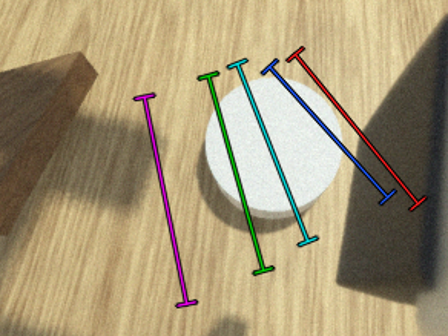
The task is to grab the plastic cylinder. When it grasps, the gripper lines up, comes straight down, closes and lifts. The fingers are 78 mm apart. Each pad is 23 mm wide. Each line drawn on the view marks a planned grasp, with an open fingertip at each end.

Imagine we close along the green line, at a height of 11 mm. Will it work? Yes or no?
Yes
